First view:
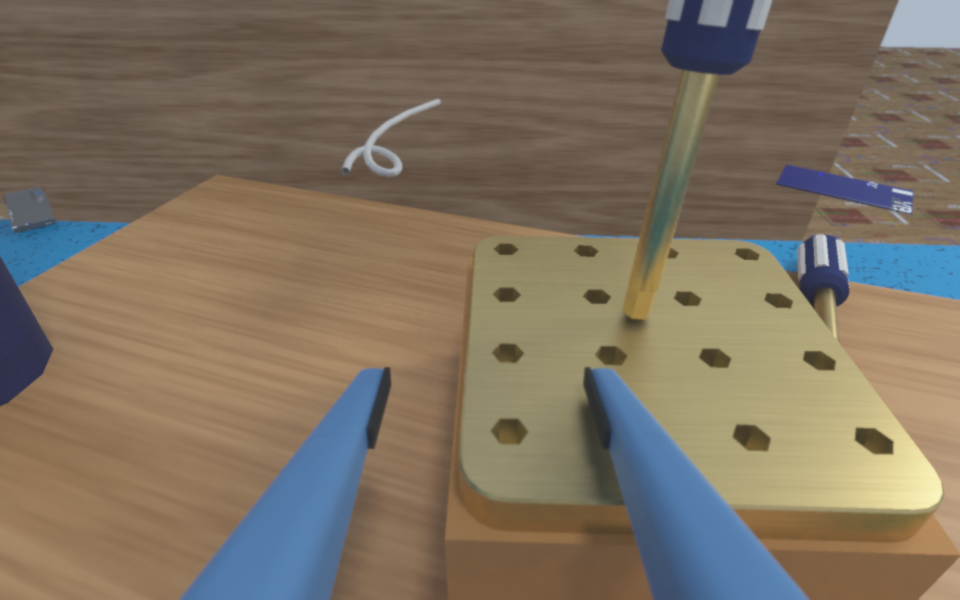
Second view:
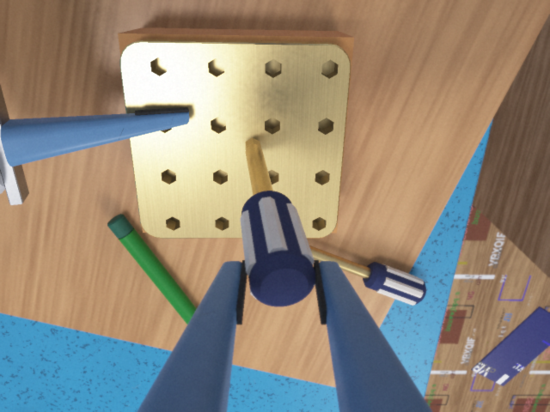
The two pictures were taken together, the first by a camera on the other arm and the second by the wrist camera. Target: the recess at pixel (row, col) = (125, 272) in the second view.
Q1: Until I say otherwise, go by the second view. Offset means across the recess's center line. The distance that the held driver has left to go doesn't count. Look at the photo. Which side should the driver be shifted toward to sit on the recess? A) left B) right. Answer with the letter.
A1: B
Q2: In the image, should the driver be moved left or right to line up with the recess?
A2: Right
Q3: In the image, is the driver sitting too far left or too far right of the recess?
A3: Left
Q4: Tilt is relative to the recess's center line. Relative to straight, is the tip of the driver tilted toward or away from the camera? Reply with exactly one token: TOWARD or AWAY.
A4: TOWARD
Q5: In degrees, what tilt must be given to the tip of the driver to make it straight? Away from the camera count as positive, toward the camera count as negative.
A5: +4°
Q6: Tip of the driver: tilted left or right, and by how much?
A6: Left by 5°
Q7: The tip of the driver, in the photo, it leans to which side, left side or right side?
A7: left
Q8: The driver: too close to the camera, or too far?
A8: Too far
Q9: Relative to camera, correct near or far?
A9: Near
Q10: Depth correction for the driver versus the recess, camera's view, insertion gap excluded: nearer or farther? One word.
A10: nearer
